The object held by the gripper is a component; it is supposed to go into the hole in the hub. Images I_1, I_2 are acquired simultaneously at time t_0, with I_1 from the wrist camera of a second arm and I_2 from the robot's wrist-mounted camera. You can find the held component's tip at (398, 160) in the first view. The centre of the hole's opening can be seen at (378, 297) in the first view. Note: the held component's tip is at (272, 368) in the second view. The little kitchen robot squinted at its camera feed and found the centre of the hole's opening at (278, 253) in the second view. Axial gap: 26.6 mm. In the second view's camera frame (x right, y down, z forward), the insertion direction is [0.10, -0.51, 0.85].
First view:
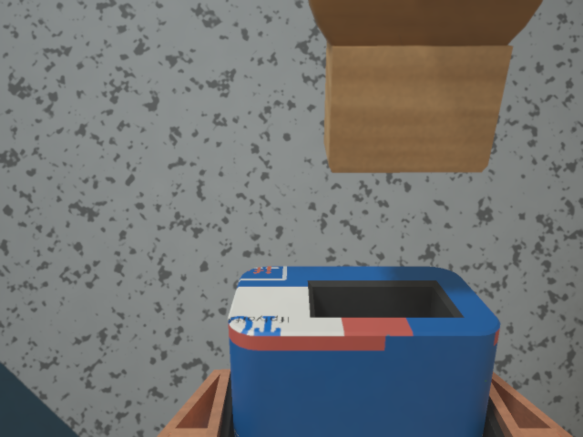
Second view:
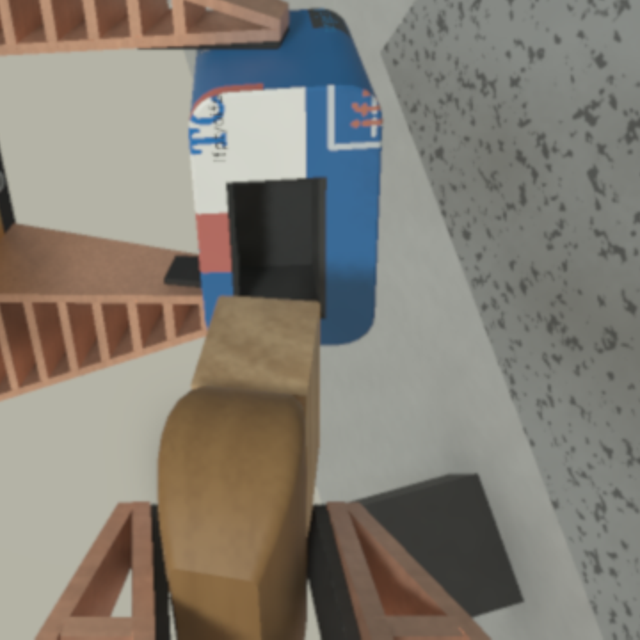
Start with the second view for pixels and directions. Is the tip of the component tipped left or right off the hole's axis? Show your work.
Tip at (272, 368)
30 mm back along its center line: (234, 554)
If it were straight, that would be at (284, 559)
The difference has a component of 49.6 px left
At about 9.67 px/mm, that's 49.6 / 9.67 = 5.1 mm
Its rear end leans asin(5.1 / 30) = 10° that way, so its tip points right
Answer: right
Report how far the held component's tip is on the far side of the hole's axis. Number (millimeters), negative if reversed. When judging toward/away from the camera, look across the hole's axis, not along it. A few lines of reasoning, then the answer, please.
The second view: tip at (272, 368), hole at (278, 253)
The first view: tip at (398, 160), hole at (378, 297)
Let g be the gap along the axis, d the offset away from the second view's camera, and s the offset to the right in the second view
s ≈ -2.2 mm
In the second view it looks 15.4 mm out along the axis: 0.54 g + 0.84 d + 0.01 s = 15.4
In the first view it looks 23.0 mm out along the axis: 0.89 g + 0.11 d + 0.43 s = 23.0
Solving: g = 26.8 mm, d = 1.2 mm
Answer: 1.2
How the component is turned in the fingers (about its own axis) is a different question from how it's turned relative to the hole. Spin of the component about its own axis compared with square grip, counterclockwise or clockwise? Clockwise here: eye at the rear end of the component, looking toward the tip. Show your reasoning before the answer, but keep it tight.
Across its tip, its midline runs from (227, 364) to (317, 372)
Square in the fingers, that would run from (227, 360) to (317, 377)
So it's rolled about 7° counterclockwise
Answer: counterclockwise
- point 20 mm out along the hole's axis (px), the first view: (385, 195)
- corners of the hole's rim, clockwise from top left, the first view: (312, 282), (433, 282), (456, 314), (315, 314)
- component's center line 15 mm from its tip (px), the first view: (408, 65)
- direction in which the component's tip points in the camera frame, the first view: [0.00, 0.89, 0.45]
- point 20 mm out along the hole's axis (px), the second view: (285, 330)
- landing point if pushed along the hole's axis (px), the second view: (264, 260)
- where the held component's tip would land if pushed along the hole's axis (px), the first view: (388, 302)
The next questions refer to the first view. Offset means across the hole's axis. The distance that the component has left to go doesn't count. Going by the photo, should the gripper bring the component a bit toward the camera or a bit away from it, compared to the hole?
A bit away from the camera, 1.8 mm.
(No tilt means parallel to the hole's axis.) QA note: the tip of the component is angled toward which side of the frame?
Left
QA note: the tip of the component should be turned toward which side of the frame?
Right
